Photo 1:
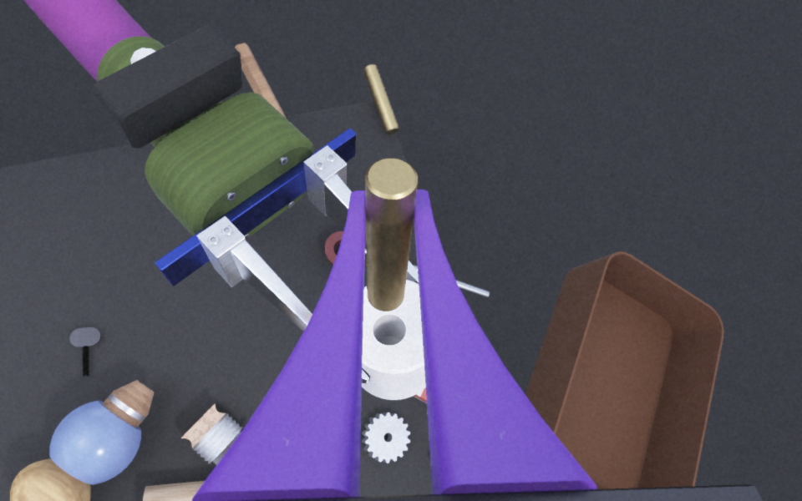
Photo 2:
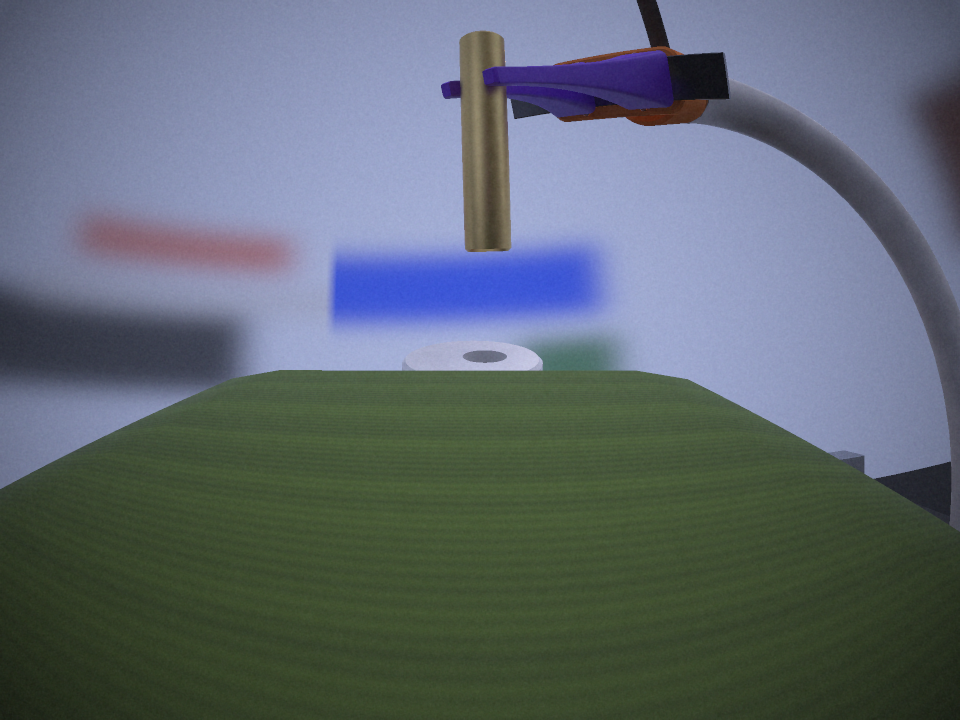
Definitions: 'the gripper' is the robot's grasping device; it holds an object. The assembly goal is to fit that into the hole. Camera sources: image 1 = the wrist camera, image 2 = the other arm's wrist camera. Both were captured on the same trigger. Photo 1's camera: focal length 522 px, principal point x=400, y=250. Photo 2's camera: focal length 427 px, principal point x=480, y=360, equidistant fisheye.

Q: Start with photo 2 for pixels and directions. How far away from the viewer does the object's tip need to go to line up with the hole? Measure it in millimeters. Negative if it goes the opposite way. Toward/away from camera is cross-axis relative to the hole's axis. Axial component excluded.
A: 1
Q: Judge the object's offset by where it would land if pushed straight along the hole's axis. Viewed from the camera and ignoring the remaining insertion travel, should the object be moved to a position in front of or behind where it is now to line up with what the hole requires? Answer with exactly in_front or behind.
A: behind
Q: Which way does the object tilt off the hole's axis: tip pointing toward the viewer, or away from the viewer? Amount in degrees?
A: toward, 1°
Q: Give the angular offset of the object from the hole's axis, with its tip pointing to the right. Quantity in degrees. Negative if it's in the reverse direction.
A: 2
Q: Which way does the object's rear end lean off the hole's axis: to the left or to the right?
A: left
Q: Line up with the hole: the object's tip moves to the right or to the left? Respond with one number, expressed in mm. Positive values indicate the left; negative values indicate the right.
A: 1
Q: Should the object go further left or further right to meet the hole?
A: left
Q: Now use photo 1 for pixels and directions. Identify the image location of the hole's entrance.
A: x=389, y=329
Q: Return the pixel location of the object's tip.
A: x=385, y=295
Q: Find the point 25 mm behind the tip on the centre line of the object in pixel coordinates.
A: x=387, y=266
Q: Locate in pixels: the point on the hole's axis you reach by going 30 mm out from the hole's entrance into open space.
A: x=389, y=303
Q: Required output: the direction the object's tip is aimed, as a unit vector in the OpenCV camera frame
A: [-0.05, 0.52, 0.85]
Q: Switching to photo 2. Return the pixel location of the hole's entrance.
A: x=484, y=356
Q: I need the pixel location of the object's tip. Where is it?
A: x=488, y=251
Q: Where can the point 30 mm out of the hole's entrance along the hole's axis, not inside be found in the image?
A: x=484, y=272
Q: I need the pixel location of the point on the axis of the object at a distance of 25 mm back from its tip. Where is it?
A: x=486, y=178
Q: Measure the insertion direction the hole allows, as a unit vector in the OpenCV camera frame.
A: [0.00, 0.96, 0.29]
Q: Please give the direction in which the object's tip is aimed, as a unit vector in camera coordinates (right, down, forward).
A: [0.03, 0.96, 0.27]
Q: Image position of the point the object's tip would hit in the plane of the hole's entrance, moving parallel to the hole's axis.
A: x=487, y=357
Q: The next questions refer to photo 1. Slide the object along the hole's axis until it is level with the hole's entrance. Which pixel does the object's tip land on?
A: x=386, y=329
